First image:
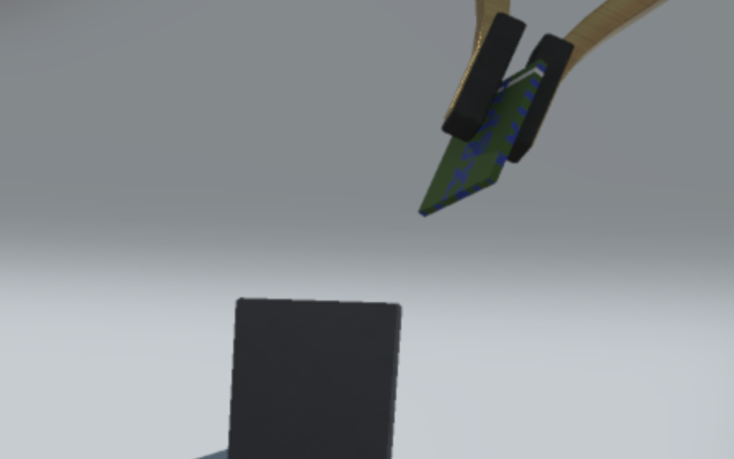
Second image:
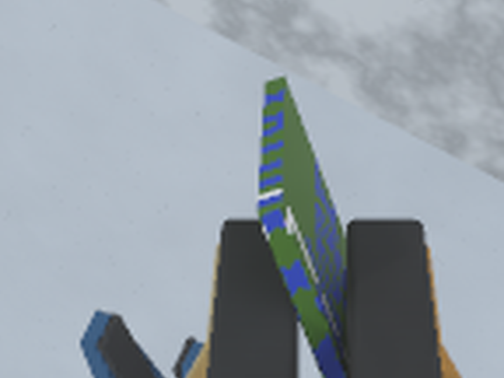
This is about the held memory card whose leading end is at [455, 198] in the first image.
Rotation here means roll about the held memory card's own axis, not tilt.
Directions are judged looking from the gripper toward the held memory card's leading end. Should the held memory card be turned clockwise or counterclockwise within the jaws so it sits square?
clockwise

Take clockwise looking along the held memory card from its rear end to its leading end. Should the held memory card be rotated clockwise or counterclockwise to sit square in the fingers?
clockwise

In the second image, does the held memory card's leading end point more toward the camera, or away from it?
away

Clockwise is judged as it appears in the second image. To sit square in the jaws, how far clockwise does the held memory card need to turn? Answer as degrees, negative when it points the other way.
19.5
